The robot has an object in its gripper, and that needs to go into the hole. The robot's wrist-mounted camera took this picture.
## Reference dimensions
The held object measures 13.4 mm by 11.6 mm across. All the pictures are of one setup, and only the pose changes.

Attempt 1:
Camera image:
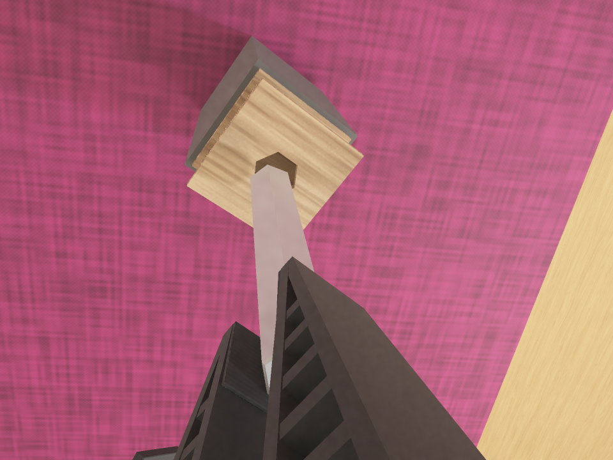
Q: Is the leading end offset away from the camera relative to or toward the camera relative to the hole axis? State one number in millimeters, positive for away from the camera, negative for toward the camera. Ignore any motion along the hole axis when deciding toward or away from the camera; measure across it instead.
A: 0.4
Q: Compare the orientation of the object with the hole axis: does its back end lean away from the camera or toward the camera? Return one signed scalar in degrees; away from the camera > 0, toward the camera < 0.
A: 0
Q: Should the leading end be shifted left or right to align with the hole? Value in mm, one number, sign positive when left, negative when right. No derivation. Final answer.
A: -2.2
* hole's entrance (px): (275, 174)
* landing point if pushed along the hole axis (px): (269, 177)

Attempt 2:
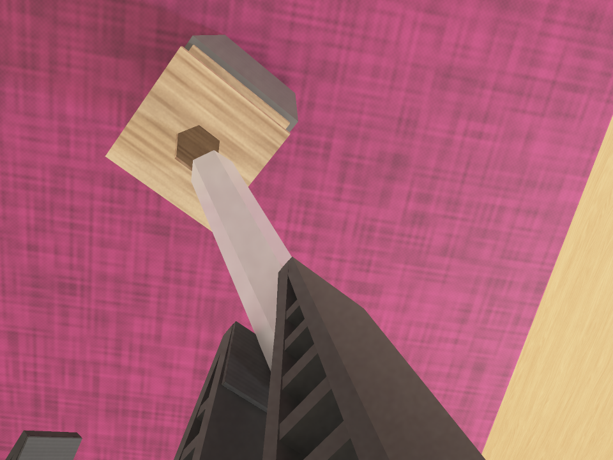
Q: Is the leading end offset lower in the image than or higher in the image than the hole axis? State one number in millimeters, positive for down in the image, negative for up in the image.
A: 4.4
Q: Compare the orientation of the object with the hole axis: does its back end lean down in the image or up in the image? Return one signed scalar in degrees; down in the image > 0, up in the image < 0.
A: 9
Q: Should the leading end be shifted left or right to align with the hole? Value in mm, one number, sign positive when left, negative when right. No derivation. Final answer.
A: 5.5
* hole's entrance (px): (196, 149)
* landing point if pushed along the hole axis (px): (215, 163)

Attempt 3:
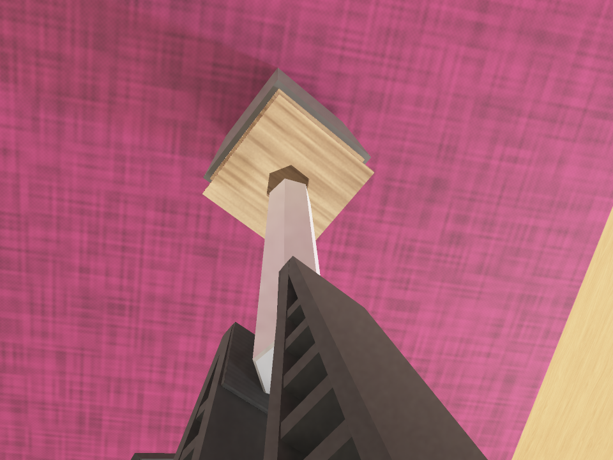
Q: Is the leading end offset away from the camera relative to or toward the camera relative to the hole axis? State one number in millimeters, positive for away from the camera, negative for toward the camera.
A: 0.6
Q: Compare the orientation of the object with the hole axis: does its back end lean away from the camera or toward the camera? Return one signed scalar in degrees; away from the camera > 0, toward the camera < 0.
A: 1
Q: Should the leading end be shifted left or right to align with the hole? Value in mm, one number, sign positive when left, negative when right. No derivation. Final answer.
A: 0.5
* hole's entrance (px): (287, 187)
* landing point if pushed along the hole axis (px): (289, 188)

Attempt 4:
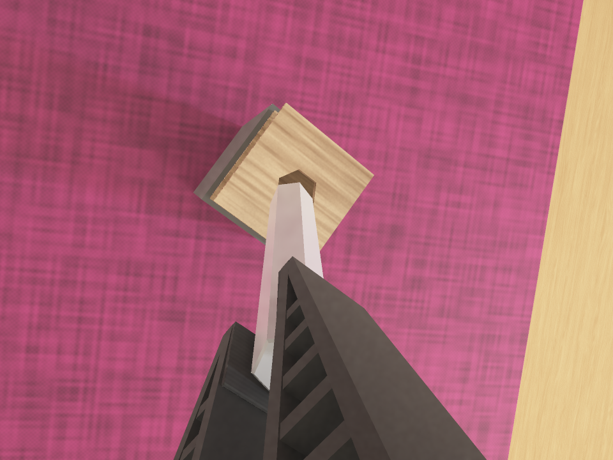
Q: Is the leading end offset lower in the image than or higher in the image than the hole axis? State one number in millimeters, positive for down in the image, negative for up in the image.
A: 2.5
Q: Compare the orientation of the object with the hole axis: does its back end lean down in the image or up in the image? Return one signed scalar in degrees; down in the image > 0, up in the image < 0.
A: 15
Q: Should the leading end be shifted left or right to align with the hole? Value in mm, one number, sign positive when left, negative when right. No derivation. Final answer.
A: -5.3
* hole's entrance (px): (296, 191)
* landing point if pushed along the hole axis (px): (281, 198)

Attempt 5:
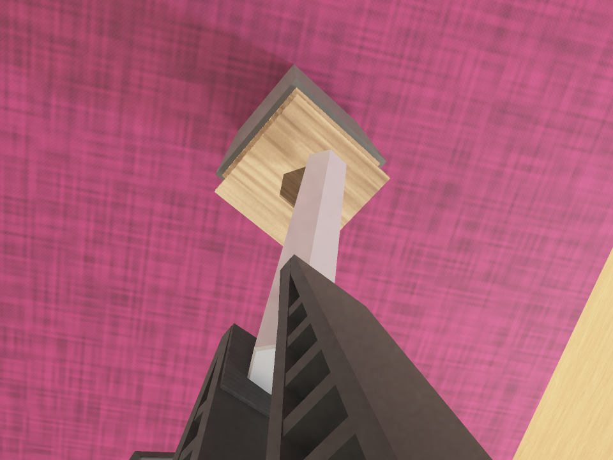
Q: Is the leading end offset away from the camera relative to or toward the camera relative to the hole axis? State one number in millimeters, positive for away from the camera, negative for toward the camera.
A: -7.7
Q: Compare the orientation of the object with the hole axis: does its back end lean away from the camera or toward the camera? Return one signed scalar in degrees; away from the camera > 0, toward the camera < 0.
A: 6
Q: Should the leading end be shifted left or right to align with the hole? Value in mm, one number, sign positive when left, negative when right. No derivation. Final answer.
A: 8.5
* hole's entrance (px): (301, 189)
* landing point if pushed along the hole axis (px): (323, 162)

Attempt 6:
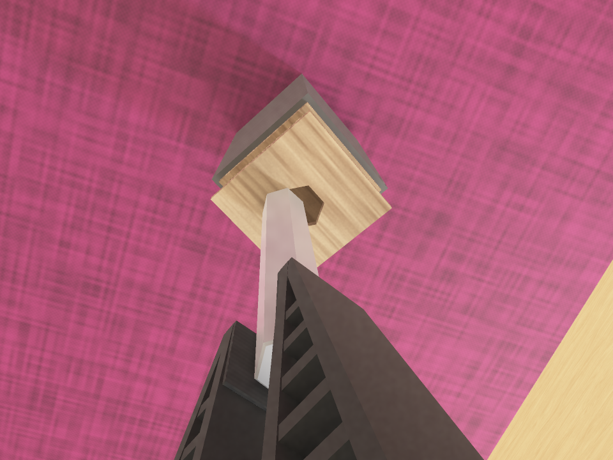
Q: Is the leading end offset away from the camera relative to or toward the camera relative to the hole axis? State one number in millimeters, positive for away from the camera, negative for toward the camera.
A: -0.3
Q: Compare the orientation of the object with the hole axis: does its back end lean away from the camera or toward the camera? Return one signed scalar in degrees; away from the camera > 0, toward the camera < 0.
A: -2
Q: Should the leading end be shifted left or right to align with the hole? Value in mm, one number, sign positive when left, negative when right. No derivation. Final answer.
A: -5.7
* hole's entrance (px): (300, 207)
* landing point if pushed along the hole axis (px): (282, 206)

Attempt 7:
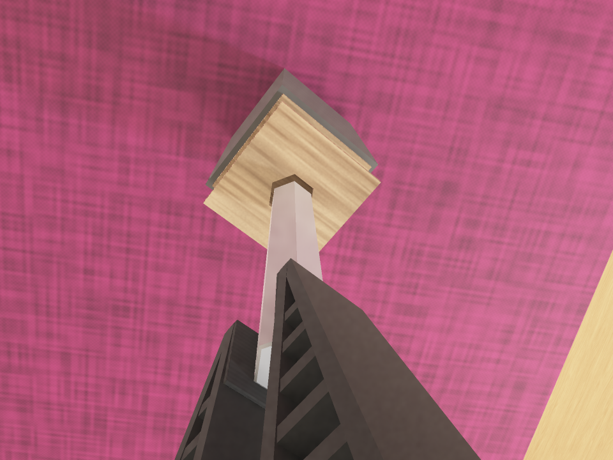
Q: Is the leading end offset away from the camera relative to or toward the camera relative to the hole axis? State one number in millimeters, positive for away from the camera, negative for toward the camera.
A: 0.0
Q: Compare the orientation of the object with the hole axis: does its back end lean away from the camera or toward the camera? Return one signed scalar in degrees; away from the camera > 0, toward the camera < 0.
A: 0
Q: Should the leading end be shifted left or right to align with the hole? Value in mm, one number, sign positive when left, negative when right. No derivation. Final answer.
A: 0.0
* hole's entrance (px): (291, 196)
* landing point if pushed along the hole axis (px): (291, 196)

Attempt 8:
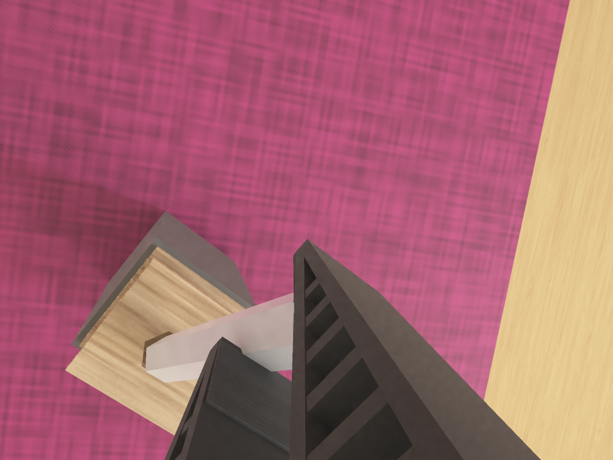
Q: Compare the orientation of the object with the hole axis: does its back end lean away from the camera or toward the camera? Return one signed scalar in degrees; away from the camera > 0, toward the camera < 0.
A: -26
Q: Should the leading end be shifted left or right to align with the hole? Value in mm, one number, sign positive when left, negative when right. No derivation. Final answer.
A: -0.1
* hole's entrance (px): (165, 355)
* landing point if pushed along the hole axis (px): (165, 355)
